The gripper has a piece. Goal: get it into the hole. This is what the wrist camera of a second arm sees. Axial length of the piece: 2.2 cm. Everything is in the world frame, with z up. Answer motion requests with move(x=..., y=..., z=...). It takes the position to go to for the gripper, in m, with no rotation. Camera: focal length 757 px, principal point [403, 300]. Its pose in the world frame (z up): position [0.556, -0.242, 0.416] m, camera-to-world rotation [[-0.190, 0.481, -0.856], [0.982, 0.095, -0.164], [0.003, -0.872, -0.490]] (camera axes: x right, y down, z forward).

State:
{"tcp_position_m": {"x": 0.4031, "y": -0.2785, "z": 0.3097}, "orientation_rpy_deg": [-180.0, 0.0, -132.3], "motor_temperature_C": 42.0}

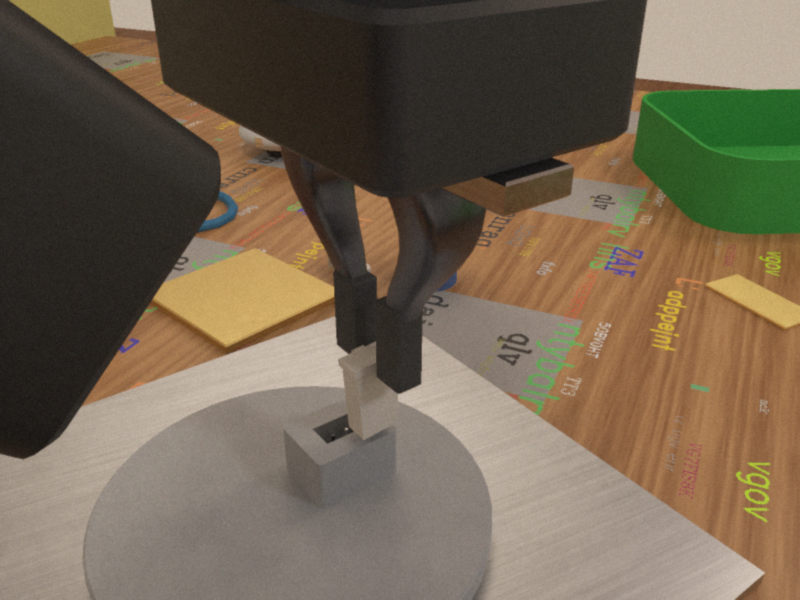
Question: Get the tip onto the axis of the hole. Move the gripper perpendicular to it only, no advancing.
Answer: move(x=0.4032, y=-0.2879, z=0.3097)
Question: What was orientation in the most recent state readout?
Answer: [-180.0, 0.0, -132.3]
